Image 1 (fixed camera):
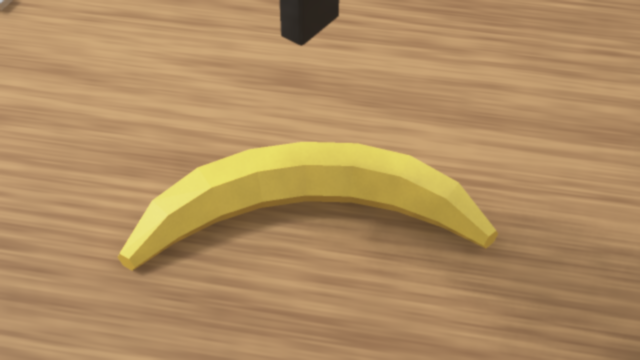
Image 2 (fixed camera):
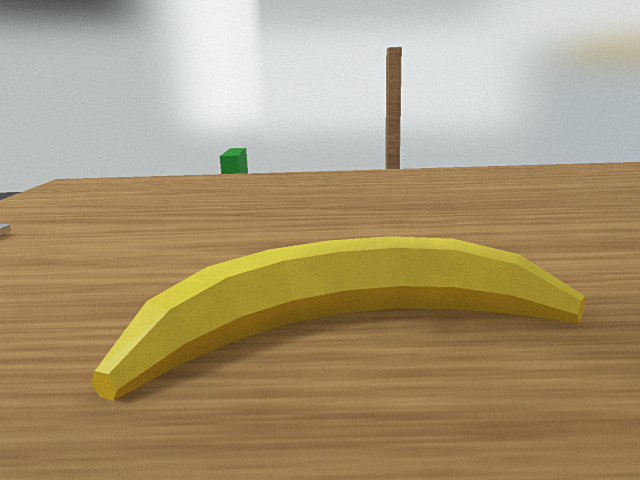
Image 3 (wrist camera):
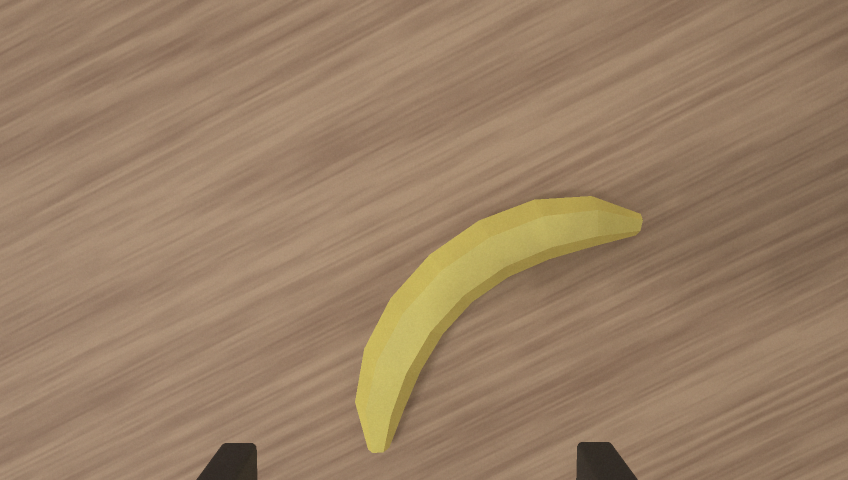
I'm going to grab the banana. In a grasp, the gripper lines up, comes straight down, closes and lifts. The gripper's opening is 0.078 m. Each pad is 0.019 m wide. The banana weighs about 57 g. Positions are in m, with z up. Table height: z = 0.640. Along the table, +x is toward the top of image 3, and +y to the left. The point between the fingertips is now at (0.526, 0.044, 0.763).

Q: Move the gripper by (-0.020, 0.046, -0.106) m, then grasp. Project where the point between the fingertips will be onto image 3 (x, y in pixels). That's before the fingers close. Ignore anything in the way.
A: (306, 403)

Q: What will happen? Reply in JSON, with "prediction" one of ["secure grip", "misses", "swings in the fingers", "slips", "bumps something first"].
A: {"prediction": "bumps something first"}

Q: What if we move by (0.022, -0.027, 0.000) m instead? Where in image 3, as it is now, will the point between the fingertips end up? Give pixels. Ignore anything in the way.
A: (526, 391)

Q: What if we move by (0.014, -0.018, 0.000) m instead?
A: (492, 424)

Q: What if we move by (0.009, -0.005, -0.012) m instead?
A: (437, 423)
